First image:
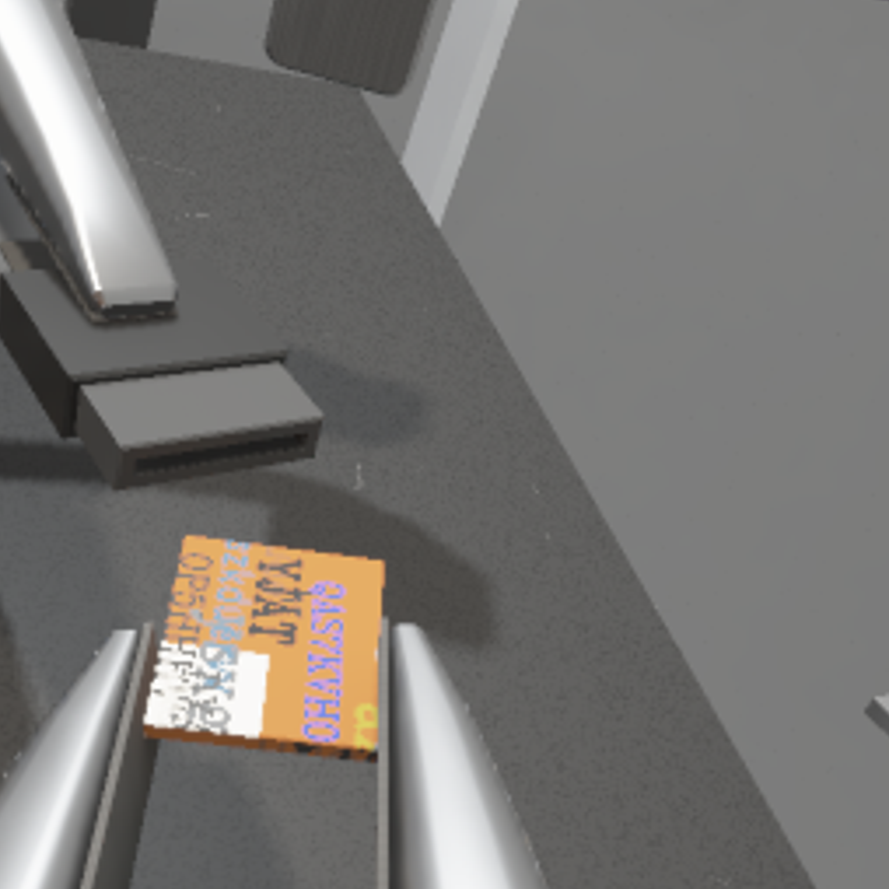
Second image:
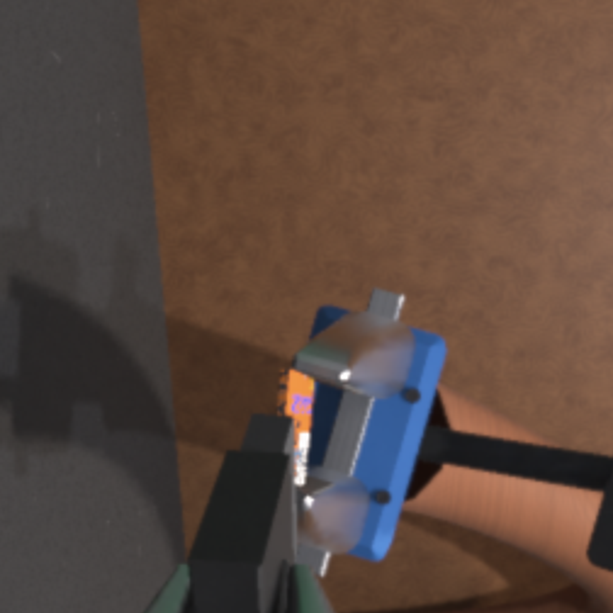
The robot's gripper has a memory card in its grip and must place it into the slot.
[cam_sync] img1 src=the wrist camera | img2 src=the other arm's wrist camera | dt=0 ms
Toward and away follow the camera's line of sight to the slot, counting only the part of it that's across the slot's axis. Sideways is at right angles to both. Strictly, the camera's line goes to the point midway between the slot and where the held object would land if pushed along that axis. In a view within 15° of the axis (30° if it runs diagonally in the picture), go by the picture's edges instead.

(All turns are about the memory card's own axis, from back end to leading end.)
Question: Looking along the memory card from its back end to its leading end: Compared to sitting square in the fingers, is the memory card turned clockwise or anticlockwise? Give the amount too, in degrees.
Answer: Clockwise, 10 degrees
